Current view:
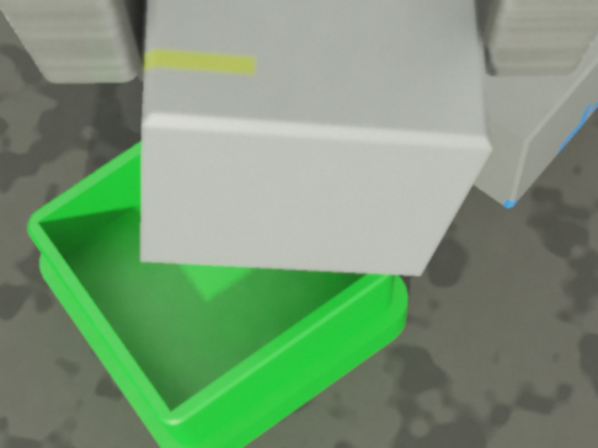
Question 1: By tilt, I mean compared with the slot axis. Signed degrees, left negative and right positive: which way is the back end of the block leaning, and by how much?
+13°

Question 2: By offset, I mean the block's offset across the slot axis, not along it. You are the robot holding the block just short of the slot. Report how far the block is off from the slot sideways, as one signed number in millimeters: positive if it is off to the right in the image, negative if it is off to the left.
+11.7 mm

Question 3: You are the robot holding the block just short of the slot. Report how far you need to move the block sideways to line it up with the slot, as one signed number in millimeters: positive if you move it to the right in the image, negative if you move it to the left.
-11.7 mm

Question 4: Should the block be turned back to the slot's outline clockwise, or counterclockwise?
counterclockwise

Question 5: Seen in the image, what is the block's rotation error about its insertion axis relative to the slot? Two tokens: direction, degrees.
clockwise 35

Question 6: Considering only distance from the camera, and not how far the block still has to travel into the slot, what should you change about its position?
Move it closer to the camera

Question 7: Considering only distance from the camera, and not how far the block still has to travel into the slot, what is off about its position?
It is too far from the camera

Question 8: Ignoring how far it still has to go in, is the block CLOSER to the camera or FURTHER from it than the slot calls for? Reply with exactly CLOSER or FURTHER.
FURTHER
